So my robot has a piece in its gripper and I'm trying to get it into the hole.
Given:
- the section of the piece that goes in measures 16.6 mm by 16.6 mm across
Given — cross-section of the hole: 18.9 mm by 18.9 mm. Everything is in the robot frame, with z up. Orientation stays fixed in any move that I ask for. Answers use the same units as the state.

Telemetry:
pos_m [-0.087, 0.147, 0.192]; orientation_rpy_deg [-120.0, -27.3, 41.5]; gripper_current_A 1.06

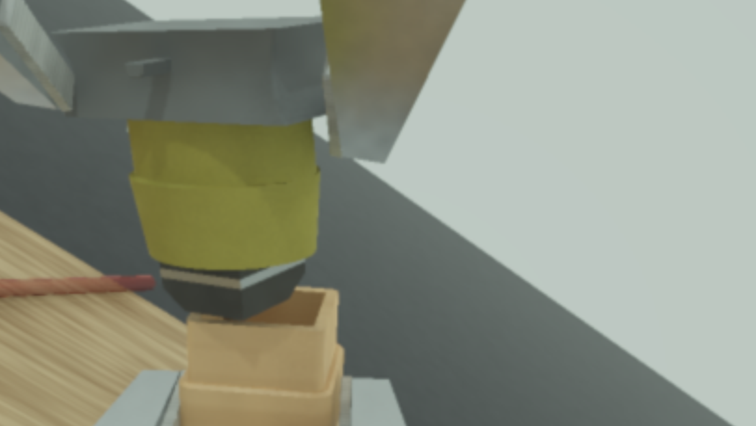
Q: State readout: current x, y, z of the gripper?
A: [-0.087, 0.147, 0.192]
